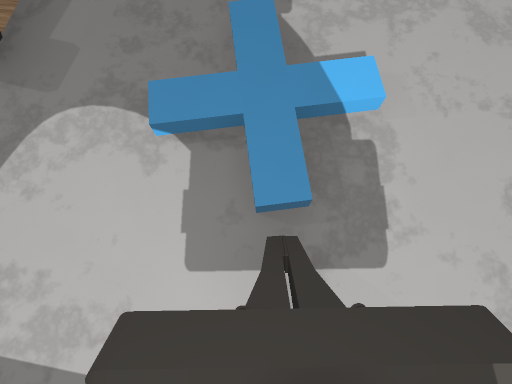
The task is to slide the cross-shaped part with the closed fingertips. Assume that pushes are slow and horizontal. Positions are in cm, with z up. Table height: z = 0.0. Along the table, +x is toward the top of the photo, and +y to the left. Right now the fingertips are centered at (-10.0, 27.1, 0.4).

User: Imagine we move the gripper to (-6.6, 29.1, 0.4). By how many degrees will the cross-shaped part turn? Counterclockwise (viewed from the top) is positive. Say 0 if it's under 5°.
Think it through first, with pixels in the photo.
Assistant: The push goes from (281, 243) to (244, 181).
In the photo, it goes mostly up.
The center of mass is at (265, 95).
The push's line passes left of the center of mass.
Pushing up, left of the center of mass, turns it clockwise.
Answer: -10
